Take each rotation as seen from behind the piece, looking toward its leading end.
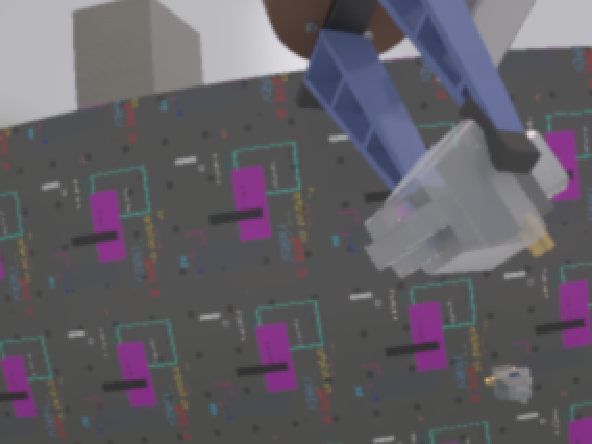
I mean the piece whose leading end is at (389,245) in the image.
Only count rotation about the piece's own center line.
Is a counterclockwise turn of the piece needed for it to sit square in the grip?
no
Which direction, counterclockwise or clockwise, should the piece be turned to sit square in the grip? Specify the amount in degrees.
19 degrees clockwise
